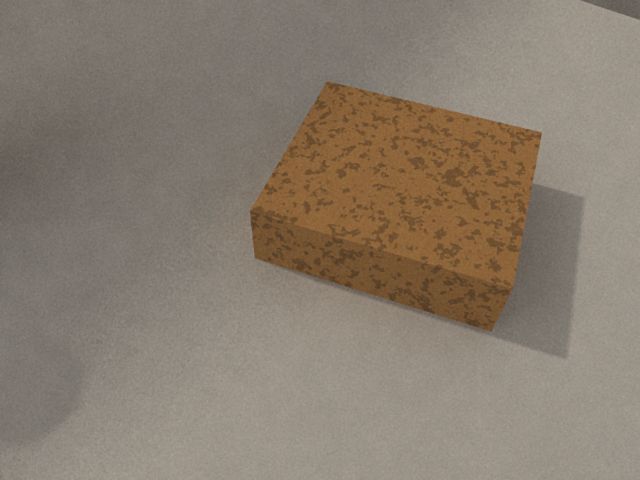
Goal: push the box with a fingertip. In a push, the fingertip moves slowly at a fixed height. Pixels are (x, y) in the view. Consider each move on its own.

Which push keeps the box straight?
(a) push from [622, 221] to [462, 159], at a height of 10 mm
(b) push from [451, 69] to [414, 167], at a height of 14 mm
(b)

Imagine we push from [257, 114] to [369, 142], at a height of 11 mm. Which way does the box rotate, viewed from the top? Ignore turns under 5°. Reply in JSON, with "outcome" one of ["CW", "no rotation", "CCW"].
{"outcome": "CW"}

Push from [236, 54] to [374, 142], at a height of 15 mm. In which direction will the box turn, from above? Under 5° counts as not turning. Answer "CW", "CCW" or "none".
CW

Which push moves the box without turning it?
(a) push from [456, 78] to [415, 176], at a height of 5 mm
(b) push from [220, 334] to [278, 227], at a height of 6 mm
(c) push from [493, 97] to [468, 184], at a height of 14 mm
(a)

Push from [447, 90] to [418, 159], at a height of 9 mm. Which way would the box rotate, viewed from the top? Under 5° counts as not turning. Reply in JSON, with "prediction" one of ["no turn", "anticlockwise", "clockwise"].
{"prediction": "no turn"}

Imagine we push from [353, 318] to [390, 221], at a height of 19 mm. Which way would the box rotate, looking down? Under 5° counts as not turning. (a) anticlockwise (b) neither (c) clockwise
b
